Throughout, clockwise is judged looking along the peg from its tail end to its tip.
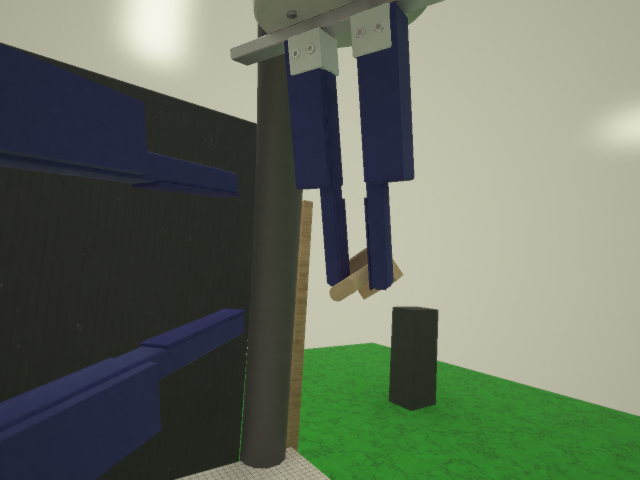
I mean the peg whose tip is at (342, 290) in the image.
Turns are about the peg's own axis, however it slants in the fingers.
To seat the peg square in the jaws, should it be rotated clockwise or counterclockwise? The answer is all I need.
Counterclockwise
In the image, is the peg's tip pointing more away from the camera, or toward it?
Toward
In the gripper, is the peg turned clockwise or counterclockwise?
Clockwise
